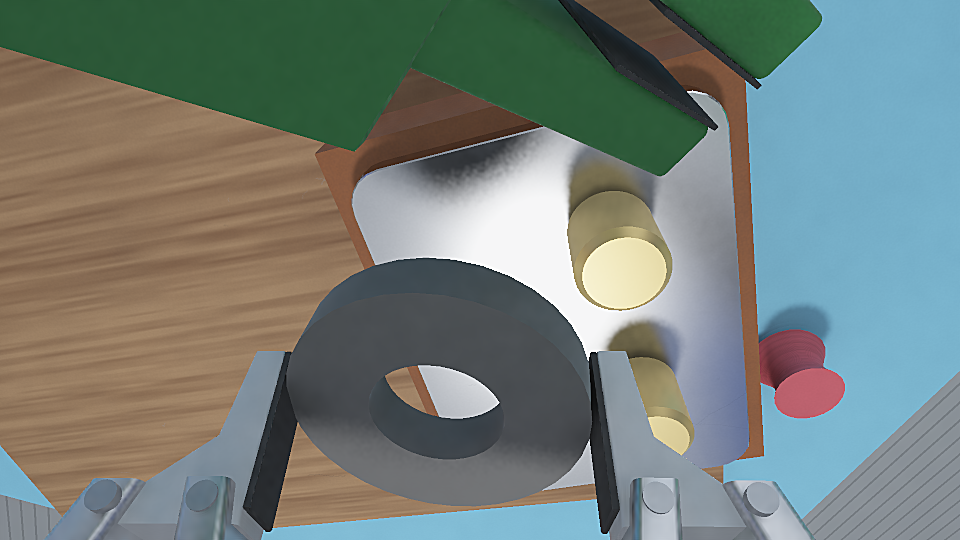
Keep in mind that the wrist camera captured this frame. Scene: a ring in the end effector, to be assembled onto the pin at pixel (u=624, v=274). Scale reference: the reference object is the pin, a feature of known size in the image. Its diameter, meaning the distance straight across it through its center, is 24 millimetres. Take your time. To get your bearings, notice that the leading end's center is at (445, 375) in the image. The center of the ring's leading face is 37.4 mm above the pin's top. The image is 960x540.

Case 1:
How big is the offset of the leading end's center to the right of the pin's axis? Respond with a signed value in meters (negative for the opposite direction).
-0.039
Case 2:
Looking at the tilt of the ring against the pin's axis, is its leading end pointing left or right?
Right
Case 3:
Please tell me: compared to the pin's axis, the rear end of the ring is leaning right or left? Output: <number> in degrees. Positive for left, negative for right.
+4
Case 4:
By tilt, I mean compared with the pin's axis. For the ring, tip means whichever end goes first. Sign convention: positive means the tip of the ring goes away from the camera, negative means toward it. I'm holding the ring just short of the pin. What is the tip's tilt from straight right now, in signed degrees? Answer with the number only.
-4
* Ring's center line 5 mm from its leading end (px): (440, 394)
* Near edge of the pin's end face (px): (624, 237)
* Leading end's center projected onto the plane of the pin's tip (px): (462, 275)
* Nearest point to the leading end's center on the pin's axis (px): (656, 376)
